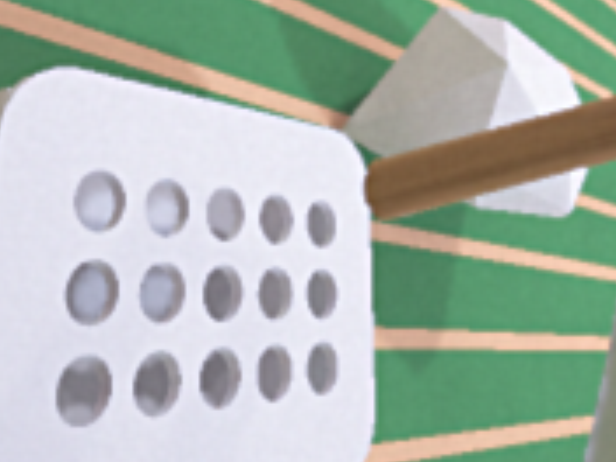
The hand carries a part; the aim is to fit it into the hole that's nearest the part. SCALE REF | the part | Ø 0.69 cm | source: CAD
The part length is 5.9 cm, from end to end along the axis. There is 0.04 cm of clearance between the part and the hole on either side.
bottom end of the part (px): [376, 191]
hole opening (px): [93, 292]
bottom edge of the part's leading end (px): [380, 214]
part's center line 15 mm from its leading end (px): [496, 159]
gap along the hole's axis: 38 mm
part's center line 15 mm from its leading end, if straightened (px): [496, 159]
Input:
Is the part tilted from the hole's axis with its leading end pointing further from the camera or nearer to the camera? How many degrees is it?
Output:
0 deg
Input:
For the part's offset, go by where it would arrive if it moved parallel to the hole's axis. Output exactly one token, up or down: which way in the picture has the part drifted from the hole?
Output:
up
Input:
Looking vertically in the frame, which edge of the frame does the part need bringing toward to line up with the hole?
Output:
The bottom edge
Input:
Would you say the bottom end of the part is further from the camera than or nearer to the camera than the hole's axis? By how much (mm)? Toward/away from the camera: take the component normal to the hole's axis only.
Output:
1 mm nearer
